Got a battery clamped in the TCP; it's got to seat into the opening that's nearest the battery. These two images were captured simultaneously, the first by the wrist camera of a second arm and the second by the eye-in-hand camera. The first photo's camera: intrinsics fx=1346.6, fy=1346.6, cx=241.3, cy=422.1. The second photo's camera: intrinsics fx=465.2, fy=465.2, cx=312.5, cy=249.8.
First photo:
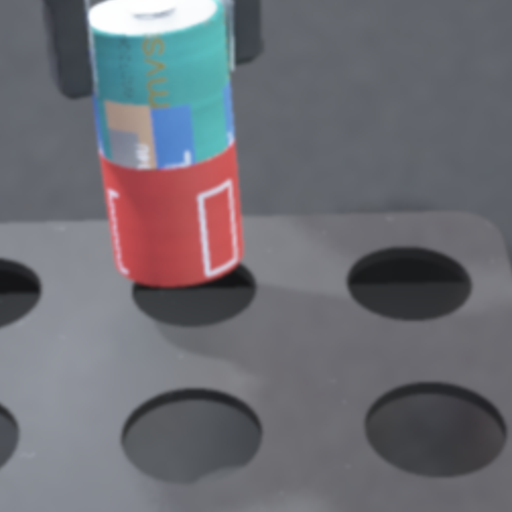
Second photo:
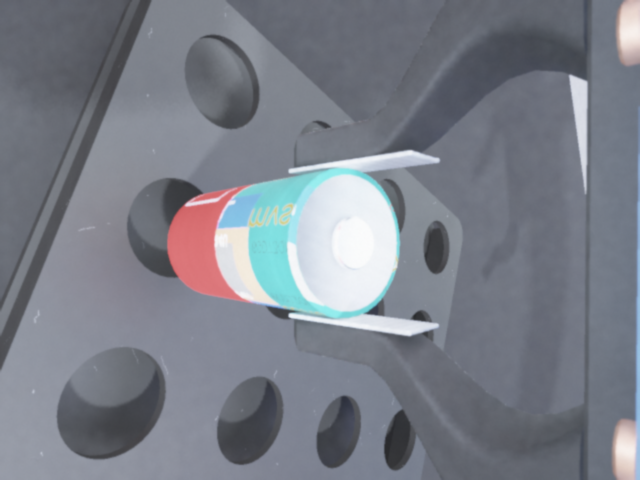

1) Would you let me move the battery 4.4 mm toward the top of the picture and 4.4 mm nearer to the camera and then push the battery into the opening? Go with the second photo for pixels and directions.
Not yet. Swing the battery's back end 9 deg further from the camera, pivoting on its tip. Then make that move, and push it straight in.
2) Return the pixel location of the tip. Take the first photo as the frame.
(179, 257)
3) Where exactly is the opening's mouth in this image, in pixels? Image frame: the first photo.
(194, 288)
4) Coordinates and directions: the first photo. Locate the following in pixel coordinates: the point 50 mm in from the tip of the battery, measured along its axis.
(152, 11)
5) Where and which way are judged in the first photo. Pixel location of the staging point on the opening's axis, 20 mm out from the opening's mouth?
(189, 208)
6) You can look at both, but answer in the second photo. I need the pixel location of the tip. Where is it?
(216, 244)
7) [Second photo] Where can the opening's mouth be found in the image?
(175, 227)
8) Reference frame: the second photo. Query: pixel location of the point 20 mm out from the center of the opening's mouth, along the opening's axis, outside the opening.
(220, 226)
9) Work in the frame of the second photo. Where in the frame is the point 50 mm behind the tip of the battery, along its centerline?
(350, 243)
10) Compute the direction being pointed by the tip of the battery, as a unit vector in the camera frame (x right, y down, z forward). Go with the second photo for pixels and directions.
[-0.62, -0.01, 0.78]
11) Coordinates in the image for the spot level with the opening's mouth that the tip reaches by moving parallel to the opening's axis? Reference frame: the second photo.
(190, 244)
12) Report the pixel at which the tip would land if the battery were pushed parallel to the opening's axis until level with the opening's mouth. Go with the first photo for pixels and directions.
(182, 305)
